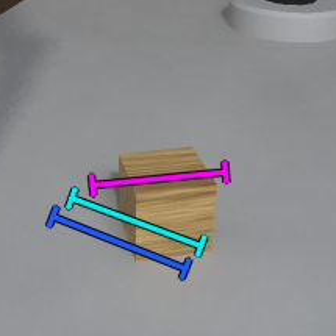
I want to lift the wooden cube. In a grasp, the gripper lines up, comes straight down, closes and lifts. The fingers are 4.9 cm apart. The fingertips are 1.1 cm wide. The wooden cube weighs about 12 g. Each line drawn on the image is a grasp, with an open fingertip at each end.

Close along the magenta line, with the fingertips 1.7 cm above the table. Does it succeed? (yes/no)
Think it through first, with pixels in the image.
Open fingertips: [92, 185] and [225, 172]
Way in: clear.
The fingers overlap it by 1.0 cm from their tips.
Width at the pads: 2.6 cm
Once gripped, the pads press on it head-on.
Weight: about 12 g
Center of mass: [164, 202], 1.1 cm horizontally from the middle of where it's gripped
The pads can hold that.
Answer: yes
